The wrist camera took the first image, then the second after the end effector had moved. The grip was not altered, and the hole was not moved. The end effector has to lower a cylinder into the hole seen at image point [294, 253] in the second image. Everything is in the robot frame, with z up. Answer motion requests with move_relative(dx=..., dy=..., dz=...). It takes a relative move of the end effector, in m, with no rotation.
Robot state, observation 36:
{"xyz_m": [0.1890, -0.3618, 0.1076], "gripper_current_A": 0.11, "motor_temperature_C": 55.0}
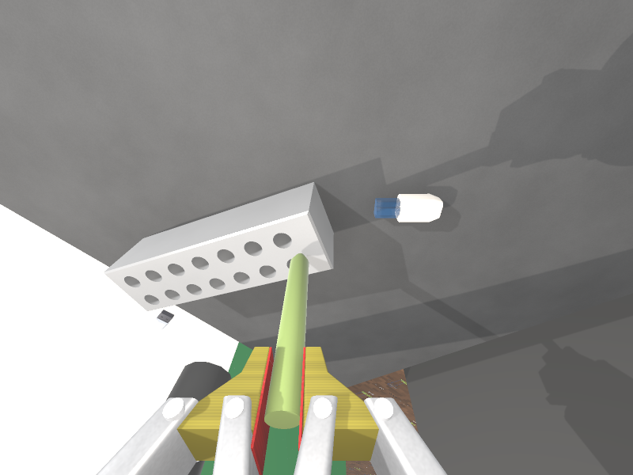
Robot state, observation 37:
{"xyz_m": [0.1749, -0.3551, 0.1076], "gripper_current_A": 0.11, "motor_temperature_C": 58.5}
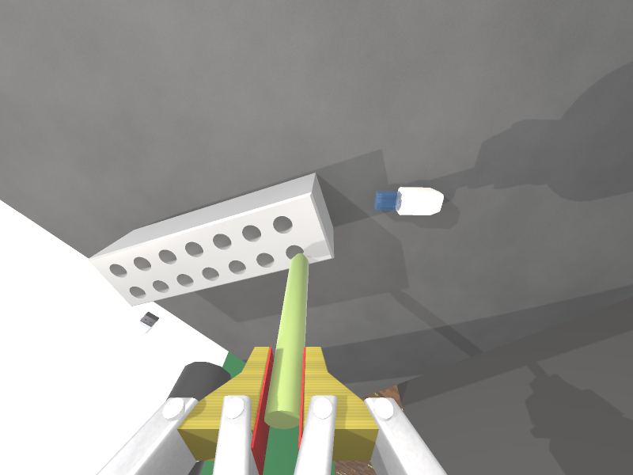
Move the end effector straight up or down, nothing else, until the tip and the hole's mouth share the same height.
move_relative(dx=0.0000, dy=0.0000, dz=-0.0028)
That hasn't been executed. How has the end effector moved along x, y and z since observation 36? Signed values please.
[-0.0141, 0.0067, 0.0000]
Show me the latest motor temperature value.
58.5 C
